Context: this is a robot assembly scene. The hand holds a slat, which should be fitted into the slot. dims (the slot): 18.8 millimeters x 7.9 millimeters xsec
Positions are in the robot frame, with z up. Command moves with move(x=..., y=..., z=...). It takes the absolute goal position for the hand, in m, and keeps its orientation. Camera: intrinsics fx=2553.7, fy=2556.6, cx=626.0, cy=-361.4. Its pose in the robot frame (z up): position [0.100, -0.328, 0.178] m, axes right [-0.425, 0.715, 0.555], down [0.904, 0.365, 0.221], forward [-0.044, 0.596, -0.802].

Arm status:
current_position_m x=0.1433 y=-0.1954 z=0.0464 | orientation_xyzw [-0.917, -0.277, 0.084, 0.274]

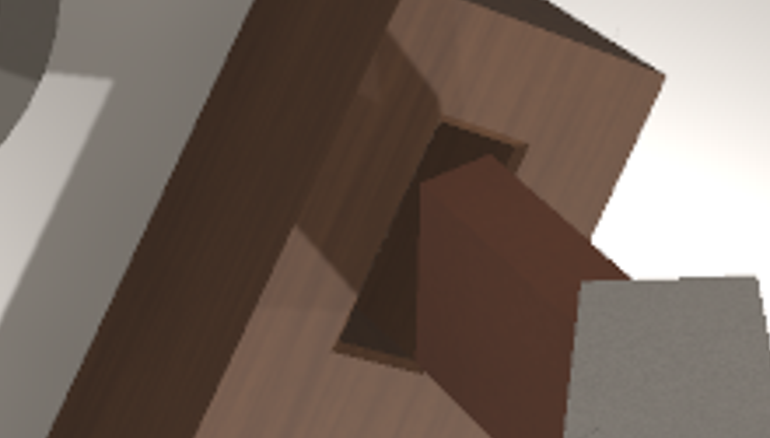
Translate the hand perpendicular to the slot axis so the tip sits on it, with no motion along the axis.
move(x=0.1433, y=-0.1961, z=0.0464)
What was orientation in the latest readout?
[-0.917, -0.277, 0.084, 0.274]
